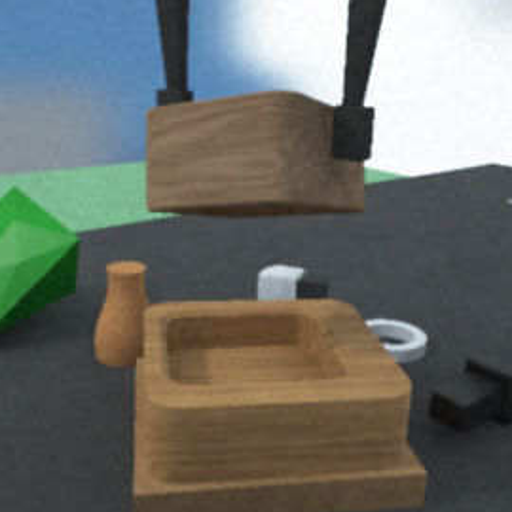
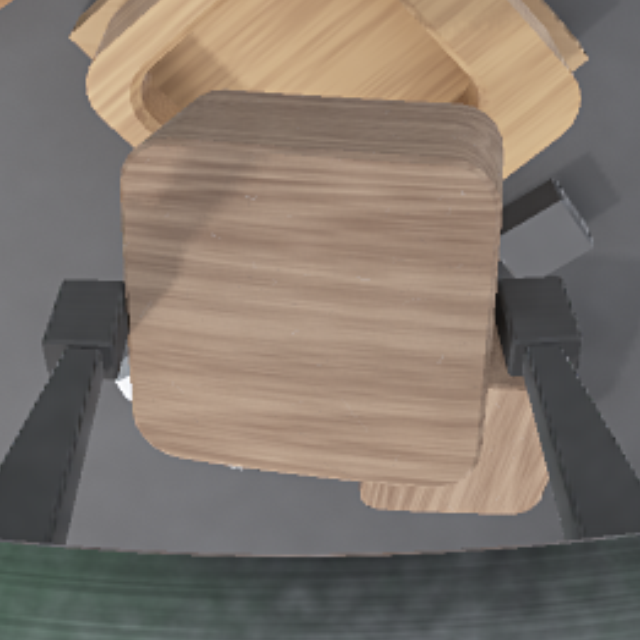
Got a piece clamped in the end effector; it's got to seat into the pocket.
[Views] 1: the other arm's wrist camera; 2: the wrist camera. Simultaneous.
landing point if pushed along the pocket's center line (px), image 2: (328, 119)
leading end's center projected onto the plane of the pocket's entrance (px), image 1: (253, 347)
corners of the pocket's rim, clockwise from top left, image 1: (164, 311), (312, 308), (353, 375), (170, 383)
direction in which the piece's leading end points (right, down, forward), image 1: [0.01, 1.00, -0.02]
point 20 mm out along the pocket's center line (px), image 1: (253, 284)

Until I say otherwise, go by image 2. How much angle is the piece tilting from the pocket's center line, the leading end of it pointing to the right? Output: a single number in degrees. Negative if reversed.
11

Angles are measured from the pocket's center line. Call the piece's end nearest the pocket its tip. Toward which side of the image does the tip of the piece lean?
Right
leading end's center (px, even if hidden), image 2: (337, 247)

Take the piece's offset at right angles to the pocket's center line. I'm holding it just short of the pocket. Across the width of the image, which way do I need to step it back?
To the left.

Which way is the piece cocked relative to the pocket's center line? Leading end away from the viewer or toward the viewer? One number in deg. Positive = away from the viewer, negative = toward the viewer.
14

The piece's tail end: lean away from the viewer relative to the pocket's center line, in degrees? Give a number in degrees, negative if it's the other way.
-14
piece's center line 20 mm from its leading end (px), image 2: (315, 297)
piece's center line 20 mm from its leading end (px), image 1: (258, 147)
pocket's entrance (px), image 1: (250, 340)
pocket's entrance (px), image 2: (311, 103)
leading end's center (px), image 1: (259, 211)
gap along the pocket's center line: 45.6 mm

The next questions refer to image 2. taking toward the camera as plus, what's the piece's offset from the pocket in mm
-3.8 mm

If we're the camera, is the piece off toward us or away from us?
away from us

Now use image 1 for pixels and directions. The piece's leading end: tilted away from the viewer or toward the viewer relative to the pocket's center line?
toward

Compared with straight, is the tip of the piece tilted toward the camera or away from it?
The tip is tilted 17° toward the camera.

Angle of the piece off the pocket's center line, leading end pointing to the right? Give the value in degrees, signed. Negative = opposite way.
3

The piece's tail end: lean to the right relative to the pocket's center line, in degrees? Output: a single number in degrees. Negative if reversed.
-3
